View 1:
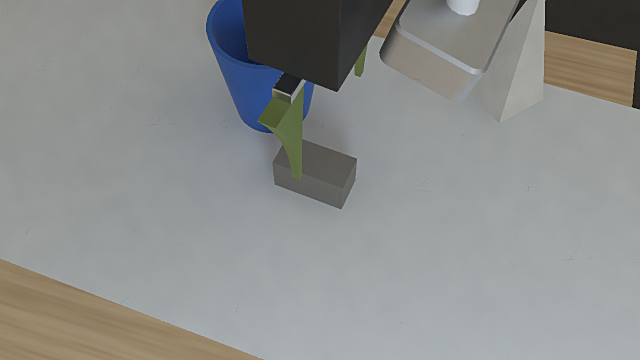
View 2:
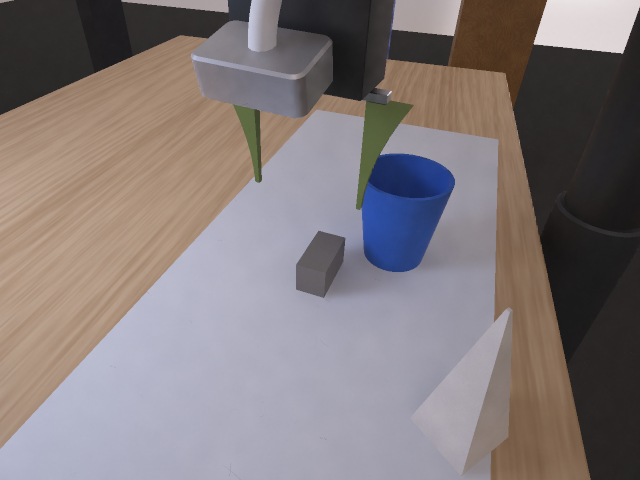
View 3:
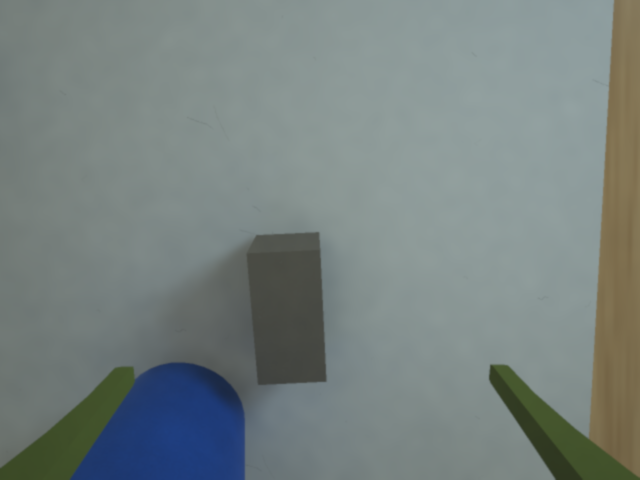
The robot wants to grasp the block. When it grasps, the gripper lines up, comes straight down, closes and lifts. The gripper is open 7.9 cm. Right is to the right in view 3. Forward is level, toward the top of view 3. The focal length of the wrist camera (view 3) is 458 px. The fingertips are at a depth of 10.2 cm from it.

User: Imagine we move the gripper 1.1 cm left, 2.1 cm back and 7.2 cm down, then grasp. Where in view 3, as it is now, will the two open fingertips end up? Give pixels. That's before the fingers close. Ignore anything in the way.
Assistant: (182, 325) and (387, 324)

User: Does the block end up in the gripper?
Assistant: Yes.

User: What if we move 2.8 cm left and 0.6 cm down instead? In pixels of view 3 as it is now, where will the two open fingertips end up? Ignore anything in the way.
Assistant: (23, 362) and (363, 360)

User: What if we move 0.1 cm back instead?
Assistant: (134, 379) and (488, 377)

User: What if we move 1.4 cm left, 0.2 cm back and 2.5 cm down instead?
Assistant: (119, 334) and (406, 333)

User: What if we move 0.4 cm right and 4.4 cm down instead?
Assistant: (199, 300) and (449, 299)

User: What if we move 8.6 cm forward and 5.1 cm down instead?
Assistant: (172, 7) and (449, 9)

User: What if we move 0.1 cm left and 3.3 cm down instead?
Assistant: (174, 315) and (445, 314)

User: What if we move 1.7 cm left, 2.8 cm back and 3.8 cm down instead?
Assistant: (134, 392) and (384, 391)
